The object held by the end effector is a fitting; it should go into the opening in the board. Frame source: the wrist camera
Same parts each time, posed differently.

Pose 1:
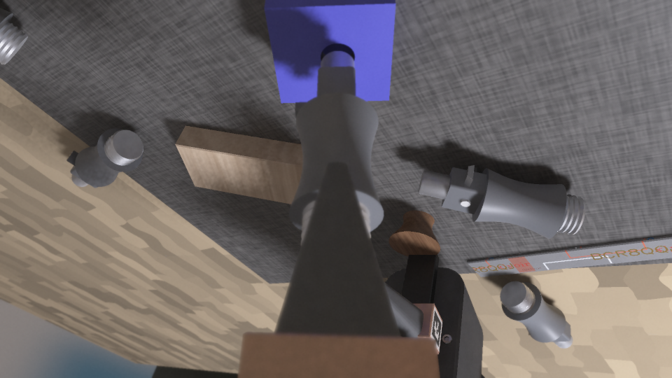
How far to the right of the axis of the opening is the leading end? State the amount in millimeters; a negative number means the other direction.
0.0

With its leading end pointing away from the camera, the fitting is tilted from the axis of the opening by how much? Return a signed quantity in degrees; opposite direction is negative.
0

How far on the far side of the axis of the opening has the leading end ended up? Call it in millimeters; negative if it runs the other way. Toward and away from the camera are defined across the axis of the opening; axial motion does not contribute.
0.0

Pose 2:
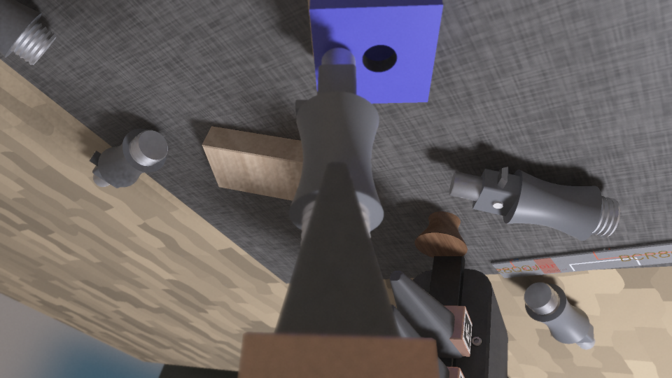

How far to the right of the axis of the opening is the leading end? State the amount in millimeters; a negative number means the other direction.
-13.7

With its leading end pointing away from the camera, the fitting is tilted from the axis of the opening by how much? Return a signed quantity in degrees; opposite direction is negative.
-1

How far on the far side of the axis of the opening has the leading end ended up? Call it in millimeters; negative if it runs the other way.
-1.5

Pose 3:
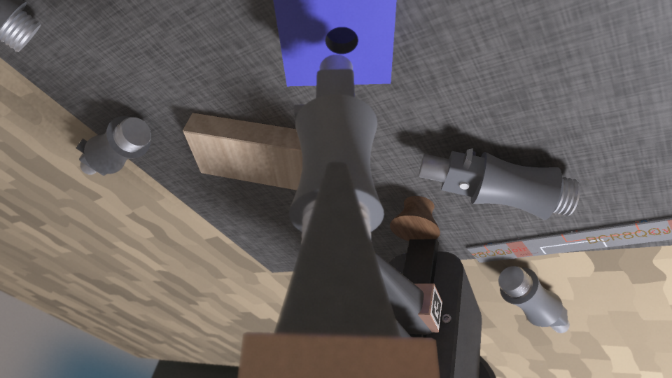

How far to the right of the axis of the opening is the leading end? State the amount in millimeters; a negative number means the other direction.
-1.9

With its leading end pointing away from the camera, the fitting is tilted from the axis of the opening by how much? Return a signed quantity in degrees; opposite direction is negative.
+1

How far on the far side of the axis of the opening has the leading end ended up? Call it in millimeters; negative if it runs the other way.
0.0

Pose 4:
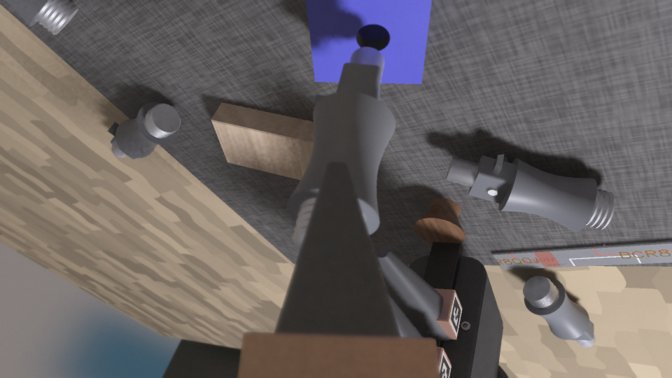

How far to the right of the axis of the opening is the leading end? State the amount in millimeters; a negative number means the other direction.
-1.2

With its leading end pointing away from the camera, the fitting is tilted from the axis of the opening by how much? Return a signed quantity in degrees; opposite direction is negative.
-1

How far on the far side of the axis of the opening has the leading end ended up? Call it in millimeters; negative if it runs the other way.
-1.1

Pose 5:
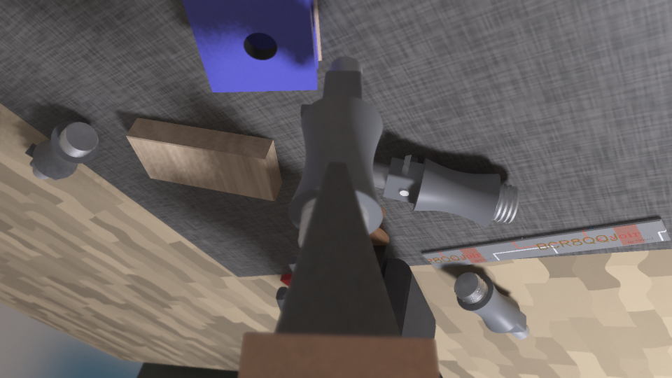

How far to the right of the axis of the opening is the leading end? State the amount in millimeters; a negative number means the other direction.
+29.8

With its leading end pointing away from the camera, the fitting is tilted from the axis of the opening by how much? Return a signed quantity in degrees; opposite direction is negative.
+2

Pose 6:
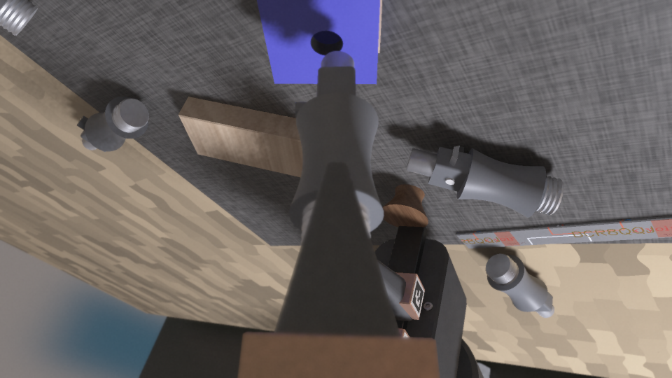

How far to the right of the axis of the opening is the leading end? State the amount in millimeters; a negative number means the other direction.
+4.3

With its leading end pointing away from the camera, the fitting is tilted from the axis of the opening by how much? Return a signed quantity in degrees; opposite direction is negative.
+5

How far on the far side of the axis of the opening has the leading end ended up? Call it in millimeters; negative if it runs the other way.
-4.4

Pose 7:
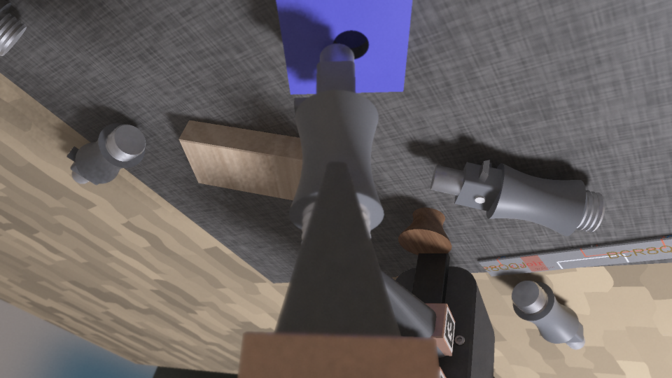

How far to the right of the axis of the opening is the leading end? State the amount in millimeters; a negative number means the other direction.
-4.6

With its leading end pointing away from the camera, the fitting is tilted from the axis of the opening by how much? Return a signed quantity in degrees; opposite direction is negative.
-3

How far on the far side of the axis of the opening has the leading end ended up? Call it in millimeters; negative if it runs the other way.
+4.0
